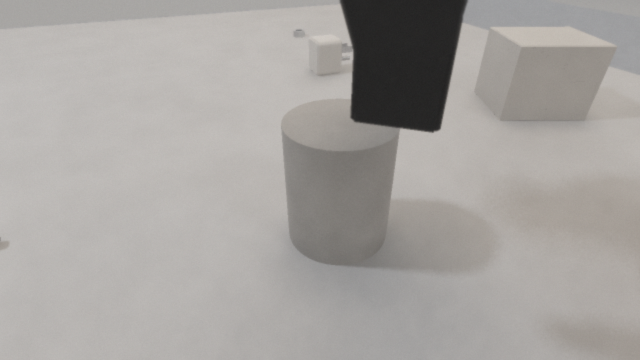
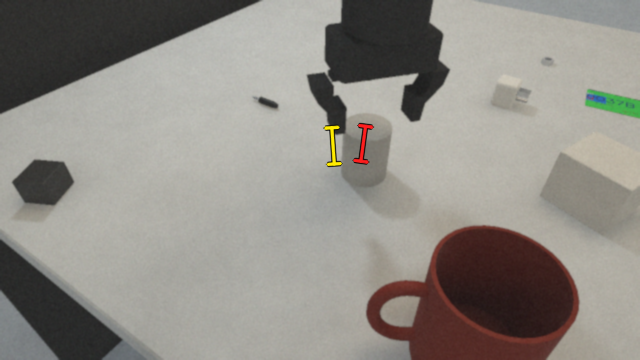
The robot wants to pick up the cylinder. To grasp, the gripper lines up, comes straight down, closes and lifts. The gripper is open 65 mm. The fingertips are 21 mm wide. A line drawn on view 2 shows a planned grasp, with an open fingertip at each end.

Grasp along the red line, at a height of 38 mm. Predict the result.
It's held firmly, and lifts cleanly.

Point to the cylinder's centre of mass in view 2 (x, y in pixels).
[365, 150]
